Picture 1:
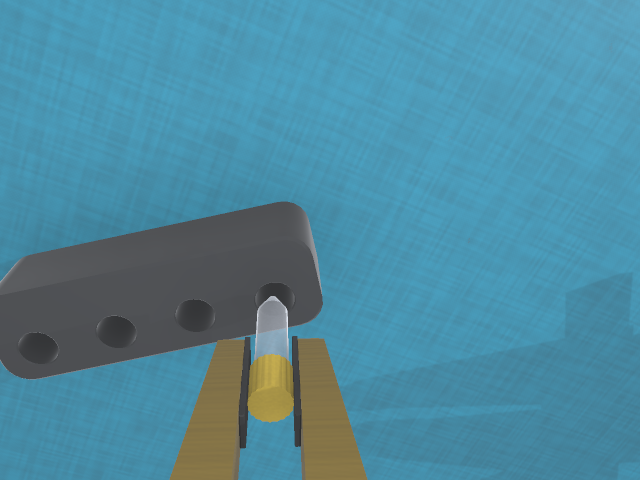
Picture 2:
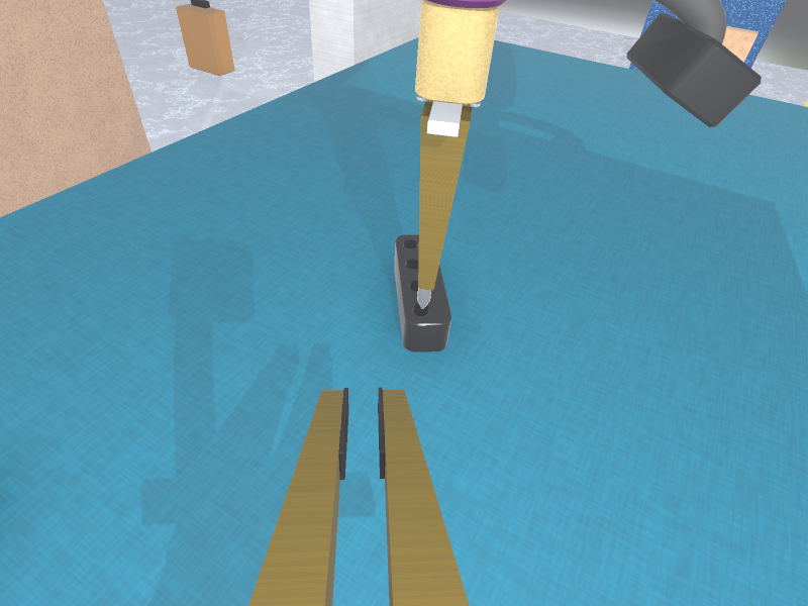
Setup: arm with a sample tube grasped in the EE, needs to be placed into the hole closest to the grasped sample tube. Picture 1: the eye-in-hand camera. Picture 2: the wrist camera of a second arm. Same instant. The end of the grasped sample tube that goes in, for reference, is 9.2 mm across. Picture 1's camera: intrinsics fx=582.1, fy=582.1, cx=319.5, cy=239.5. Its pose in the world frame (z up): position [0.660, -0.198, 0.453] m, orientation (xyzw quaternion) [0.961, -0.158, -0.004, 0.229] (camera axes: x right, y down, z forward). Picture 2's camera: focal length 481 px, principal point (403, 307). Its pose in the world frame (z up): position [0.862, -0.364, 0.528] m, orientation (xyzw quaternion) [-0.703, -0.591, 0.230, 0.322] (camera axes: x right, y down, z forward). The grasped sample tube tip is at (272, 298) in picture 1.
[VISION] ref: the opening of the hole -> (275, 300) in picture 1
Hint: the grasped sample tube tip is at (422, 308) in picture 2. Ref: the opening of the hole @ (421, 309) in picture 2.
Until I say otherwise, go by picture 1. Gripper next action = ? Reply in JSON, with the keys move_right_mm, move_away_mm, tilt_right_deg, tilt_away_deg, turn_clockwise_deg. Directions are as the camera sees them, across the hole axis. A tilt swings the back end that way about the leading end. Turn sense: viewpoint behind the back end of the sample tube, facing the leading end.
{"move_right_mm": 0.7, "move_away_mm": 1.0, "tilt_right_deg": 0, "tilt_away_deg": 0, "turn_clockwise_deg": 0}
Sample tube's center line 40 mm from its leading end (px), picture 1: (271, 382)
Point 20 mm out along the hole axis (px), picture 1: (274, 337)
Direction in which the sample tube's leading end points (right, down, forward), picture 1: [-0.06, -0.44, 0.89]
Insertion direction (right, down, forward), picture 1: [-0.06, -0.44, 0.90]
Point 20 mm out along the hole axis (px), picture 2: (423, 288)
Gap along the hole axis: 1.0 mm
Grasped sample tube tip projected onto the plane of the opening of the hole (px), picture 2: (422, 309)
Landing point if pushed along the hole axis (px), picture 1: (272, 297)
